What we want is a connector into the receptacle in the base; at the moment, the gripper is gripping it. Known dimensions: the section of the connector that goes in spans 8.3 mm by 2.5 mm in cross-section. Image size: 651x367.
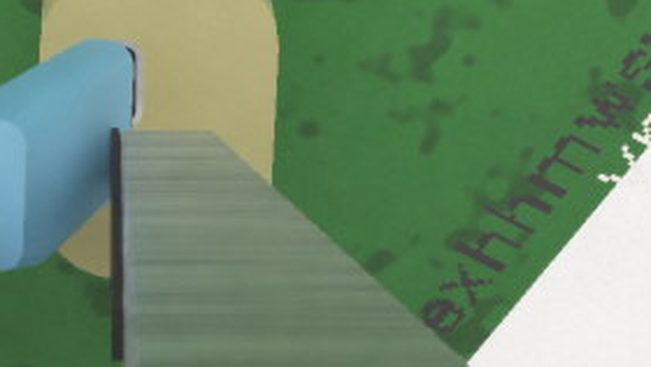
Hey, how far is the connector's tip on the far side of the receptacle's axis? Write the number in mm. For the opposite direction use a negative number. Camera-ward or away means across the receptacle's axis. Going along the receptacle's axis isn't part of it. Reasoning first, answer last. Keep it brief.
Leading end at (121, 100), receptacle at (121, 84)
Gap along the axis ≈ 2.9 mm
Pushed straight in, it lands at (121, 86)
Its miss has a component of 1.2 px away from the camera
Scale that way ≈ 8.9 px/mm
Offset = 1.2 / 8.9 = 0.1 mm
Final answer: +0.1
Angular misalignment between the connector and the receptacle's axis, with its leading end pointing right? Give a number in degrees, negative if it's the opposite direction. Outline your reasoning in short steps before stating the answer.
Leading end at (121, 100)
30 mm back along its center line: (15, 178)
If it were straight, that would be at (125, 282)
The difference has a component of 106.8 px left
At about 12.5 px/mm, that's 106.8 / 12.5 = 8.5 mm
Its tail end leans asin(8.5 / 30) = 16° that way, so its leading end points right
Final answer: +16
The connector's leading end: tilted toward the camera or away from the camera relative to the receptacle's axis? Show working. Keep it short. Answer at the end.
Leading end at (121, 100)
30 mm back along its center line: (15, 178)
If it were straight, that would be at (125, 282)
The difference has a component of 88.1 px toward the camera
At about 10.49 px/mm, that's 88.1 / 10.49 = 8.4 mm
Its tail end leans asin(8.4 / 30) = 16° that way, so its leading end points away from the camera
Final answer: away
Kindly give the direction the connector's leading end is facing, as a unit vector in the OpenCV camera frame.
[0.29, -0.16, 0.94]
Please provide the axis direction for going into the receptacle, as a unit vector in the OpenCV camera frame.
[0.00, -0.44, 0.90]
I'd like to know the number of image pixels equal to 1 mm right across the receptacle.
10.1
